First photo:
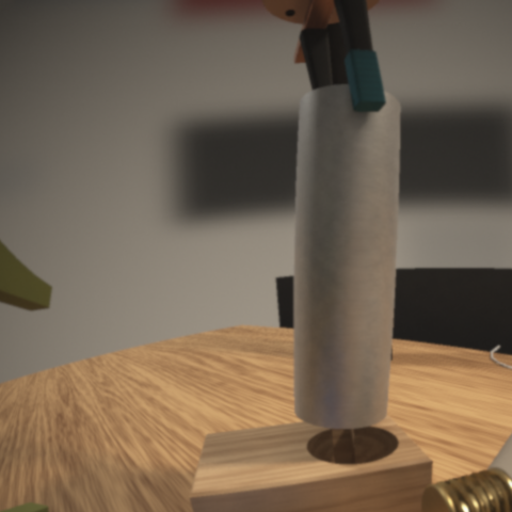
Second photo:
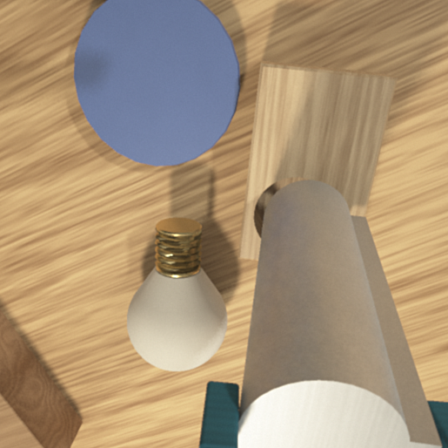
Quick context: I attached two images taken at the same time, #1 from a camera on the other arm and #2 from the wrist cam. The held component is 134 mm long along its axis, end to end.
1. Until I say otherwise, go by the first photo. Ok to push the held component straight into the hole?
No. Tilt the held component's tail end 5° to the left, pivoting on its leading end. Move the held component 4 mm to the right and 4 mm toward the viewer. Then push it straight in.
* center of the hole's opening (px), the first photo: (352, 442)
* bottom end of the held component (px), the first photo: (340, 410)
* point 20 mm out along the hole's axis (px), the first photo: (350, 400)
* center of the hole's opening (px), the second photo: (293, 216)
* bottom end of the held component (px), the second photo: (306, 221)
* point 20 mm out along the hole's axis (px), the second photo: (296, 230)
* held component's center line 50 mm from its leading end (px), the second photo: (309, 272)
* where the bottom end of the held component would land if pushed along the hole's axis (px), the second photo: (304, 211)
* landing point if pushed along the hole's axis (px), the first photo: (342, 439)

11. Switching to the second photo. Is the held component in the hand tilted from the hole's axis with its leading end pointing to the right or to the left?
right

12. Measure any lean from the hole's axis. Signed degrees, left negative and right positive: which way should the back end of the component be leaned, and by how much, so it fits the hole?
+3°

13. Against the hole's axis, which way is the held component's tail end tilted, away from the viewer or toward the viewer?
away

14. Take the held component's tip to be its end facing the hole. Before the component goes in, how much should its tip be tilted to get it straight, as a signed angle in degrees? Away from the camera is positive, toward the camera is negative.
+4°
